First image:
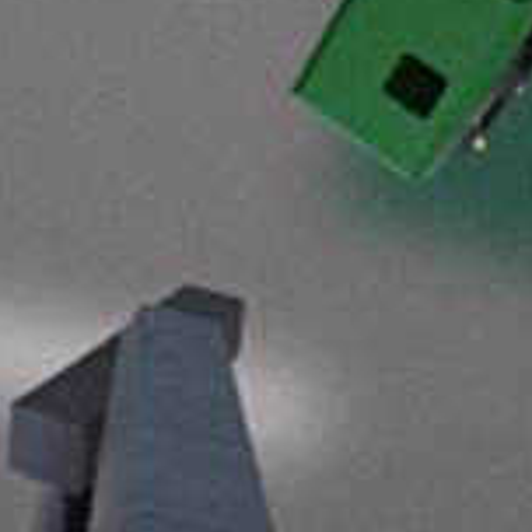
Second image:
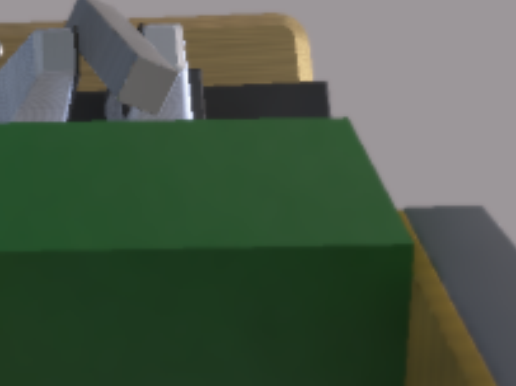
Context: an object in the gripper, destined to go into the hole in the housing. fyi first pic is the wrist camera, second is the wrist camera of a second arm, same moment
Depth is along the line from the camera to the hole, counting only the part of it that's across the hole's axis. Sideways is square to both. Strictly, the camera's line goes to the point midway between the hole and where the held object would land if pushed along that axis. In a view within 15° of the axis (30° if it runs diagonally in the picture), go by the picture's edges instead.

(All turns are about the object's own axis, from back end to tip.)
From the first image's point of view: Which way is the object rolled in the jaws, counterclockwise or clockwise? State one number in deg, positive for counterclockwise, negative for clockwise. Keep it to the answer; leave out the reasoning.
27

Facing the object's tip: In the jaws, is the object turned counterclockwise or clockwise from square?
clockwise

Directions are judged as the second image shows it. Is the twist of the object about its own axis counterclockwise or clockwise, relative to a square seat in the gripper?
clockwise

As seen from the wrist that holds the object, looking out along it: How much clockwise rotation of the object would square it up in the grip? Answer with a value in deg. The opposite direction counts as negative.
27
